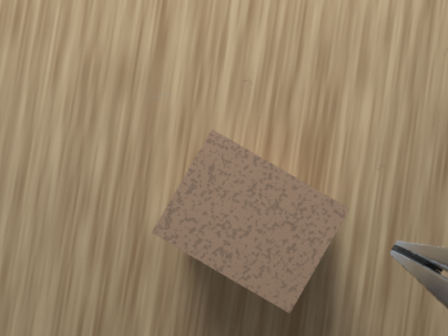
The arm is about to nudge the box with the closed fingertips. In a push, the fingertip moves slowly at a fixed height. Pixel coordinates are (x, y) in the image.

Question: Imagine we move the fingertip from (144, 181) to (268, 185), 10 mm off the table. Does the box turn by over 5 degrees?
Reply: Yes
